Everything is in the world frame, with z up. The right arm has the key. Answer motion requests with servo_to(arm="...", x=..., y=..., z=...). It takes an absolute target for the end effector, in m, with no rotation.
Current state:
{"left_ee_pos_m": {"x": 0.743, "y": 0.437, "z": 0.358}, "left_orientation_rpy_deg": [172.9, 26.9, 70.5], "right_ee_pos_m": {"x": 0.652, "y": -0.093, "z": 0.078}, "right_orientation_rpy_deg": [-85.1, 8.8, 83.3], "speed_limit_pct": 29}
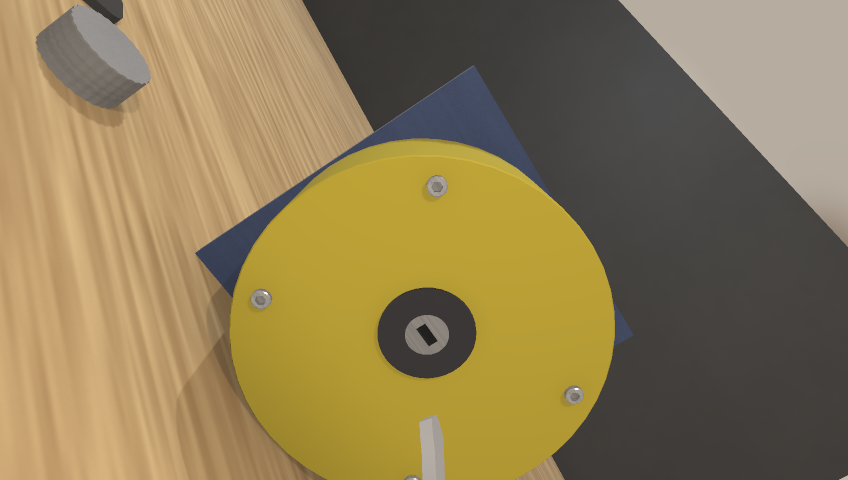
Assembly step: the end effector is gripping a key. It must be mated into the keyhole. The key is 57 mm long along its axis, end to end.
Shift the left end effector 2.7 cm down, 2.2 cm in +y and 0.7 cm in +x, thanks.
servo_to(arm="left", x=0.750, y=0.459, z=0.331)

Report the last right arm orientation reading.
[-85.1, 8.8, 83.3]
